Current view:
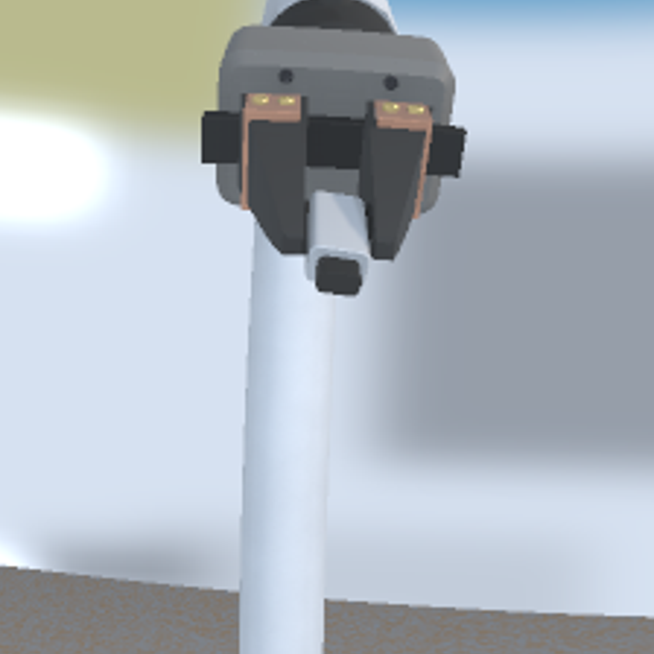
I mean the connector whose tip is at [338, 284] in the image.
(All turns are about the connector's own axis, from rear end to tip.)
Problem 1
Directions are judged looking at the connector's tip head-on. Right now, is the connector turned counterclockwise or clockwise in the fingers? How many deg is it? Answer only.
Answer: 7° clockwise
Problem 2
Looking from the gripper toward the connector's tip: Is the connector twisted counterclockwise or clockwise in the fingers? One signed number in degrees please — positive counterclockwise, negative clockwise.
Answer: 7
